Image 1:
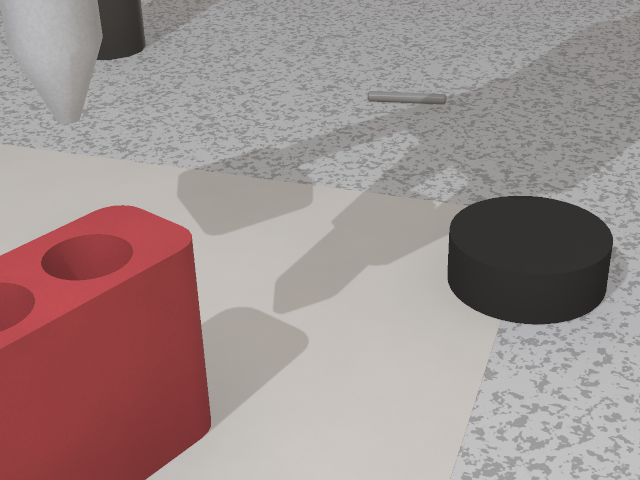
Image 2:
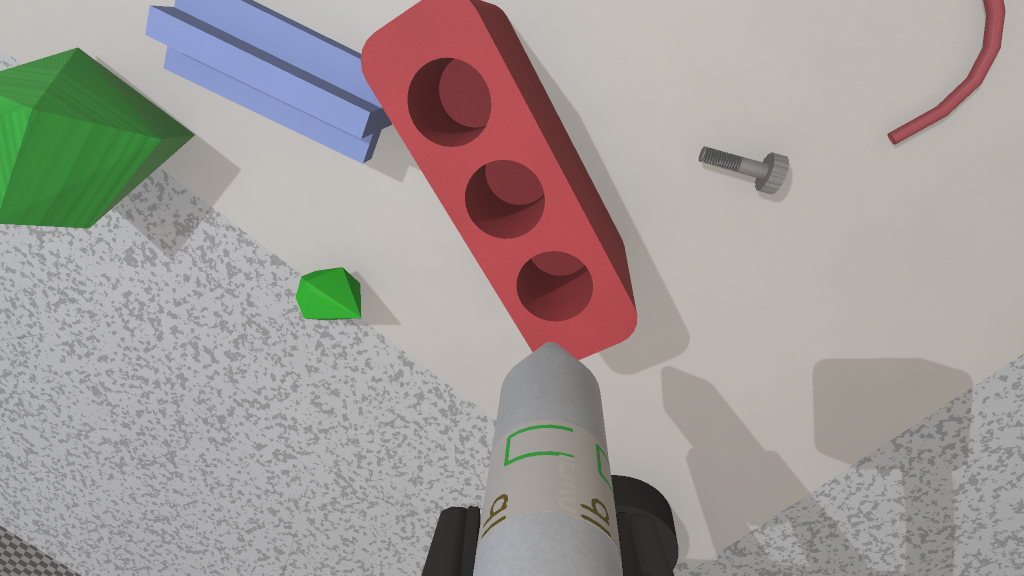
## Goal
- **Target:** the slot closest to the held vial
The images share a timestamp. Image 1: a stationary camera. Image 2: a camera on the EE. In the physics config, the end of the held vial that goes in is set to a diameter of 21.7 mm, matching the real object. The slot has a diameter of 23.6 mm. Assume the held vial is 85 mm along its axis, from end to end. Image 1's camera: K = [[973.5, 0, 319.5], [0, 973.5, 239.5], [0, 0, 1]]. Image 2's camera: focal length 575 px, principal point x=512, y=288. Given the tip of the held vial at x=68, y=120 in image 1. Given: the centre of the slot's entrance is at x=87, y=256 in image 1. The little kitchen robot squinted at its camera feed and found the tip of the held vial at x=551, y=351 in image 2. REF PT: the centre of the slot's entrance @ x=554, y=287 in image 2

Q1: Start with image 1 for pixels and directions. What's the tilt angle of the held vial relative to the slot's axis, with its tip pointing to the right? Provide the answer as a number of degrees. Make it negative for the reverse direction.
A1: 0
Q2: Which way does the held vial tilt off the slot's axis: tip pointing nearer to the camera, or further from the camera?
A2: Nearer
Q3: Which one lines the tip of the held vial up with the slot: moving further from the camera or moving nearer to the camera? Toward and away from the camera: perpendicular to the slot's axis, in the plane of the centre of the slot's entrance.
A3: Nearer
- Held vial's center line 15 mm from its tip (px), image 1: x=58, y=60
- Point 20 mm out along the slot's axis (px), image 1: x=75, y=187
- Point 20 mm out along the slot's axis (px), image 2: x=550, y=316
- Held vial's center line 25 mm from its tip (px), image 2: x=550, y=411
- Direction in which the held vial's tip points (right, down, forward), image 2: [0.07, -0.41, 0.91]
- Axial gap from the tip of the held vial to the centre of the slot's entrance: 37.6 mm
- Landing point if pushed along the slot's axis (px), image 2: x=557, y=290
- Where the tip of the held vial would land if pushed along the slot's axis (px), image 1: x=90, y=253
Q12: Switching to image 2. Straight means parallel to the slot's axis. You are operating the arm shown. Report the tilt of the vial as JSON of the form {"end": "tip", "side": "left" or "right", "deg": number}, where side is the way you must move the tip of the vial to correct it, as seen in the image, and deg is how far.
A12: {"end": "tip", "side": "right", "deg": 3}
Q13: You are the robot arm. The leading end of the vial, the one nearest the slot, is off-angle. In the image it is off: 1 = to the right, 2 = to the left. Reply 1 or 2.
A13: 2
